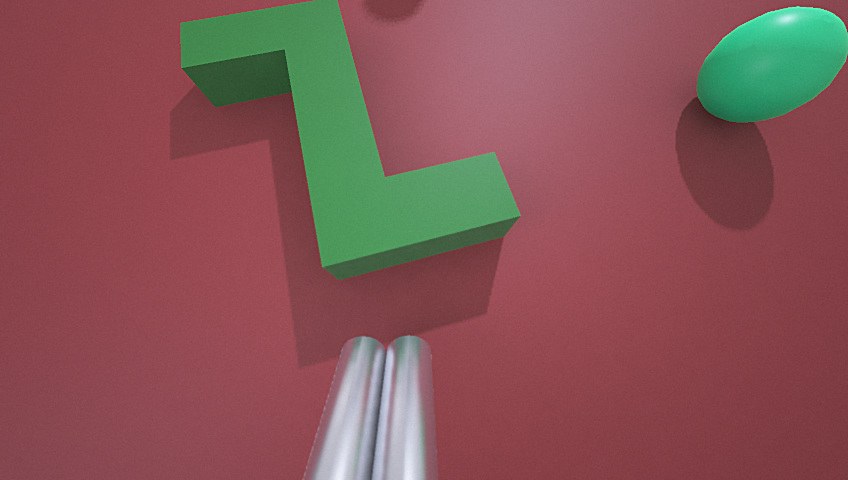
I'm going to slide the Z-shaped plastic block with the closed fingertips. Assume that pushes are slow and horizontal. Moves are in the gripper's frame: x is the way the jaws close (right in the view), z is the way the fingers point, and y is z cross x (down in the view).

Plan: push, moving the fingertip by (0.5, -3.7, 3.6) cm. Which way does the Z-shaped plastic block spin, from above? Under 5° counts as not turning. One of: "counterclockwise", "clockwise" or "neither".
counterclockwise
